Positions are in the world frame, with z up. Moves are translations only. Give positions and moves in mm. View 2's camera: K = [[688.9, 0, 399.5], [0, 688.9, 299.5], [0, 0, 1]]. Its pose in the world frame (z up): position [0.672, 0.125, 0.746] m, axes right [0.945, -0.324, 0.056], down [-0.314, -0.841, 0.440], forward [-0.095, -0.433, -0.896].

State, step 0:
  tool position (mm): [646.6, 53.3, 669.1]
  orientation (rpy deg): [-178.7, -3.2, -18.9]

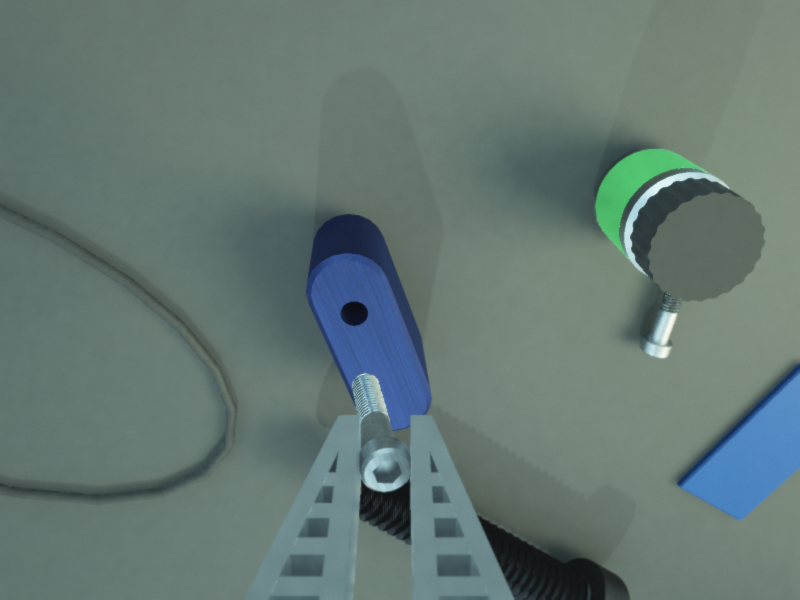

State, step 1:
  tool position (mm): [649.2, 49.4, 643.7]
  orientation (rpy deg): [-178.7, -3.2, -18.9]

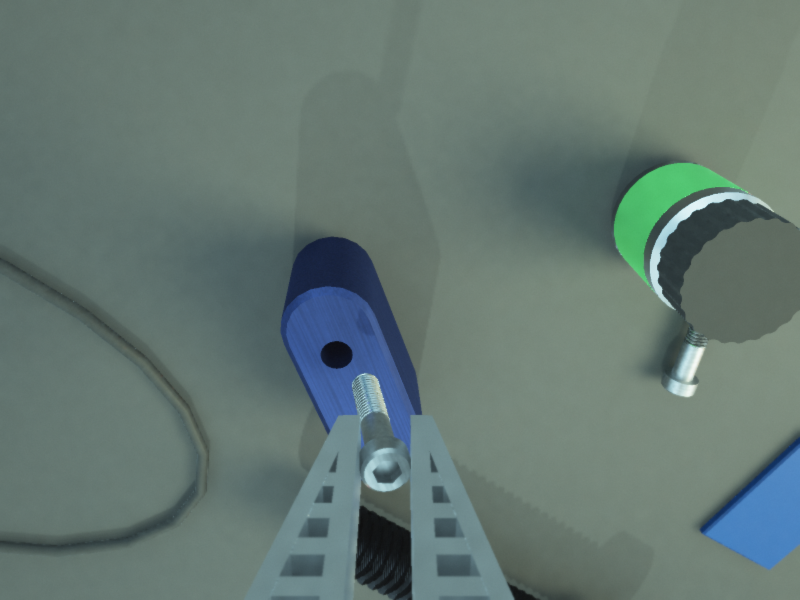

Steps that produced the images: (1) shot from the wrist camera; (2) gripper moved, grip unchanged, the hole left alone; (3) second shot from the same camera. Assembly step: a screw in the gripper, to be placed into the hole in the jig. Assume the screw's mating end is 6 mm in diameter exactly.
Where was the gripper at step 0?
[646.6, 53.3, 669.1]
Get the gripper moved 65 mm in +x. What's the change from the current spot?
[65.0, 0.0, 0.0]
